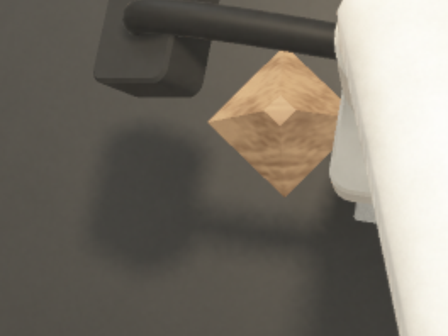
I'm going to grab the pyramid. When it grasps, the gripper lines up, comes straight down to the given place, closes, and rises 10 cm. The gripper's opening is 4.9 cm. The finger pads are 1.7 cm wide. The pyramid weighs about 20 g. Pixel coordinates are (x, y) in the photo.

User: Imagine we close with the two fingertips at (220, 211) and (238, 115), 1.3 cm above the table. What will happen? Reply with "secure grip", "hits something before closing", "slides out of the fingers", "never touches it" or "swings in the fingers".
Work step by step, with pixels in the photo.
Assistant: Way in: a finger hits the pyramid at (253, 113).
Answer: hits something before closing
